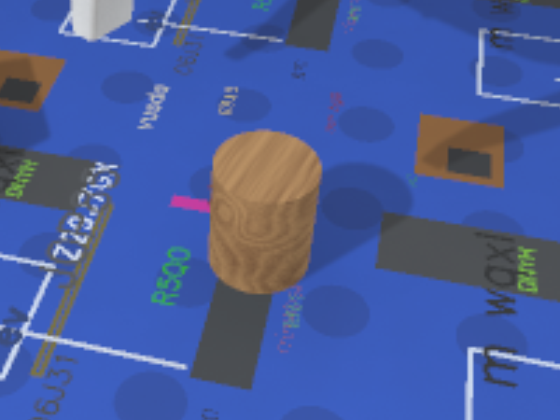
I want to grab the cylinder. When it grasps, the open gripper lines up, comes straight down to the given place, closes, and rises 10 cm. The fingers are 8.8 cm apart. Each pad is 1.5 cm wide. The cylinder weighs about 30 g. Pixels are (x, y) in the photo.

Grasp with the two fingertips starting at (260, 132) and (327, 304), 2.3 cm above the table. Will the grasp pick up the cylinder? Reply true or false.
true
